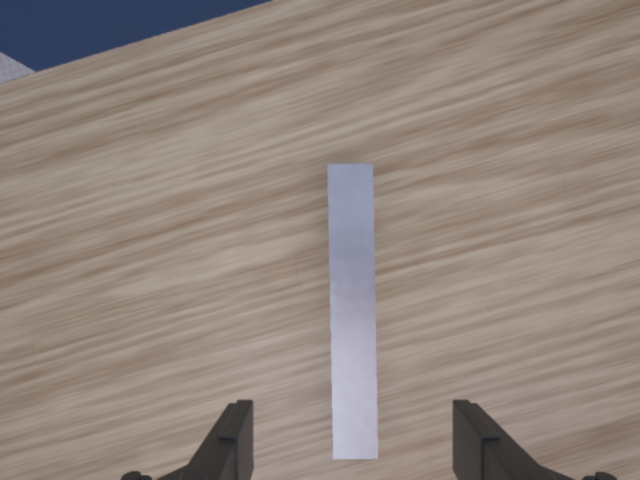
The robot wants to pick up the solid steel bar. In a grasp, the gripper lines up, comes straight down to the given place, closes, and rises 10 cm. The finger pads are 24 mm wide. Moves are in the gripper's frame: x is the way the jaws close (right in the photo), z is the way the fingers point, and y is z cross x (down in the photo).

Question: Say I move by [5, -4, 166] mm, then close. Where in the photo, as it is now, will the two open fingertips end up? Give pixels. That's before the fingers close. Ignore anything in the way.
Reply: [297, 321] and [389, 321]

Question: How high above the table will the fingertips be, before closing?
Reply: 10 mm

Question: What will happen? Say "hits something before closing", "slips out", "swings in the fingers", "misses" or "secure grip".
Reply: secure grip
